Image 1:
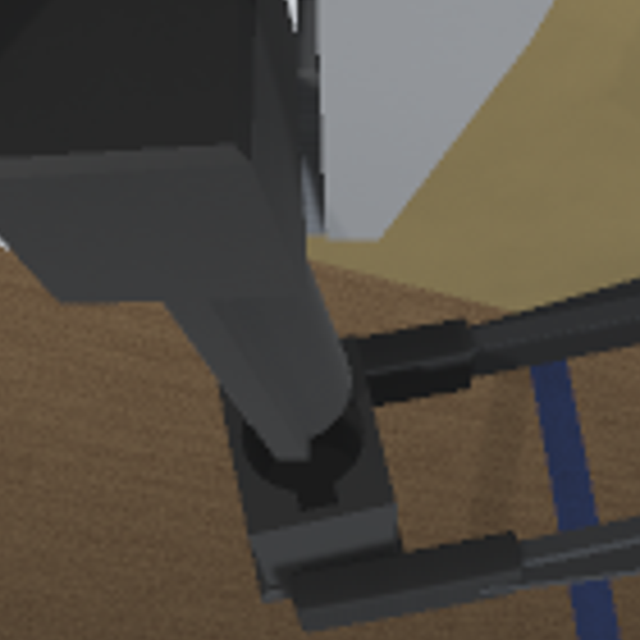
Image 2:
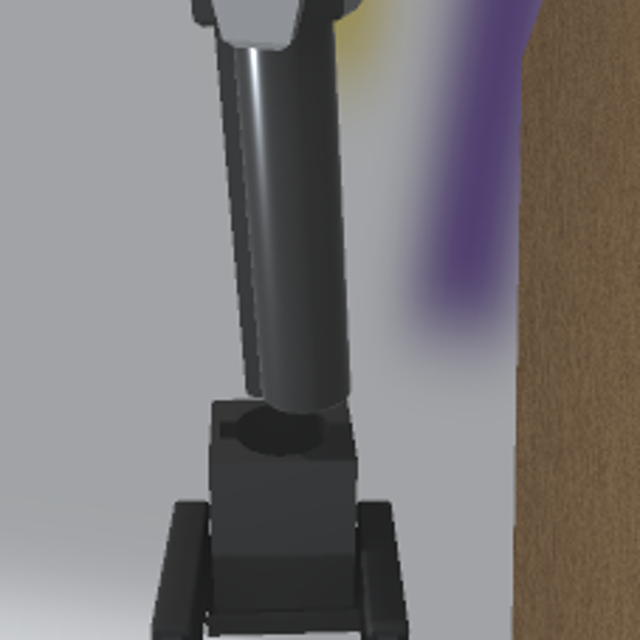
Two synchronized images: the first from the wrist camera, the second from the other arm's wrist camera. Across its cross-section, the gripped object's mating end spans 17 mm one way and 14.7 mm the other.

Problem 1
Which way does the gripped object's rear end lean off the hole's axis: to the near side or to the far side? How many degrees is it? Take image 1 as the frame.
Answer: 3° to the near side

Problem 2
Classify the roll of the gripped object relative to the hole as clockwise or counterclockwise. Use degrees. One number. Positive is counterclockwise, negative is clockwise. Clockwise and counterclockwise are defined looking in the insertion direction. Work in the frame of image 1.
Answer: -12

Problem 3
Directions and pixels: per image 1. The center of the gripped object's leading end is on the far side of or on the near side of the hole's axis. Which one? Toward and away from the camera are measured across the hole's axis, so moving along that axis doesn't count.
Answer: far side

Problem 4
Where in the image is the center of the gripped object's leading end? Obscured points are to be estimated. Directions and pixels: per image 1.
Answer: (293, 385)

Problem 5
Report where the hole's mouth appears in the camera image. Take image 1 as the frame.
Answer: (302, 432)

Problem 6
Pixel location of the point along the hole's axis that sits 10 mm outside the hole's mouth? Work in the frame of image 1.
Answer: (297, 406)

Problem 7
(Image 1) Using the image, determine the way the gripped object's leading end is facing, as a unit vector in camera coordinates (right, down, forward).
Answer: [0.12, 0.41, 0.90]

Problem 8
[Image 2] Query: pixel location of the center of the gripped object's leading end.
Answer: (306, 395)

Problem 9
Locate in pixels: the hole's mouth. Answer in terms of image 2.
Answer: (281, 428)

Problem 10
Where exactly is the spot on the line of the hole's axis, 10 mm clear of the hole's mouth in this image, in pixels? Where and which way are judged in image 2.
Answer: (281, 376)

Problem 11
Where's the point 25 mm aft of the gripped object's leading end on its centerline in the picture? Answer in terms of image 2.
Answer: (297, 250)

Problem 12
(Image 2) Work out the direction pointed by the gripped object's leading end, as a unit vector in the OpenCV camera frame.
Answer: [0.06, 0.94, 0.35]

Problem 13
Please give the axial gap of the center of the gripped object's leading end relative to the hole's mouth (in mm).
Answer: 6.4

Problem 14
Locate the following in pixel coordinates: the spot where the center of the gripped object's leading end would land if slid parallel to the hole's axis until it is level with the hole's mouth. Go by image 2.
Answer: (306, 428)

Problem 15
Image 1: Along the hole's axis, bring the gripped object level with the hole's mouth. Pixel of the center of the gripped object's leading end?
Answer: (297, 402)

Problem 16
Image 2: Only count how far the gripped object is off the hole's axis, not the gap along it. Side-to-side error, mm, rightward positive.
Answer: 4.2 mm

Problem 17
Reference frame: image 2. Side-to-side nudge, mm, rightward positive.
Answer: -4.2 mm

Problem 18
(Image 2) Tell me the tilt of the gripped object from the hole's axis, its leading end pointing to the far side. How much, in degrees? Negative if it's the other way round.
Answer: -5
